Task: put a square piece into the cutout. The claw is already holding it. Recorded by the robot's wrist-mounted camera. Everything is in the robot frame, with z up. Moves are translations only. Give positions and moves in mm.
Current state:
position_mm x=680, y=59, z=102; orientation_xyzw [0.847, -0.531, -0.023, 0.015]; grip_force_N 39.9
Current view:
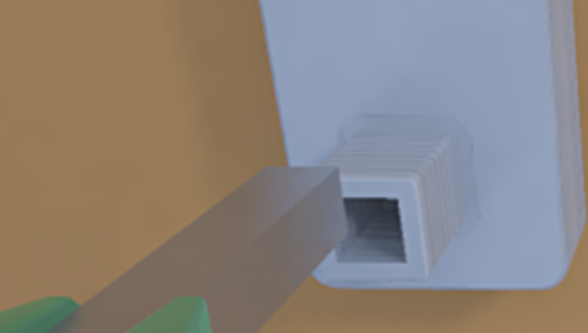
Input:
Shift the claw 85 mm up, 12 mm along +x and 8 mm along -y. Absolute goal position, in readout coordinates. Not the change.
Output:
x=692, y=51, z=187
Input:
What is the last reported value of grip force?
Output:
39.9 N
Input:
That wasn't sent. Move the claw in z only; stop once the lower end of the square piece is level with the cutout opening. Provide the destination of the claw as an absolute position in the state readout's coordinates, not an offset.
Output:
x=680, y=59, z=85
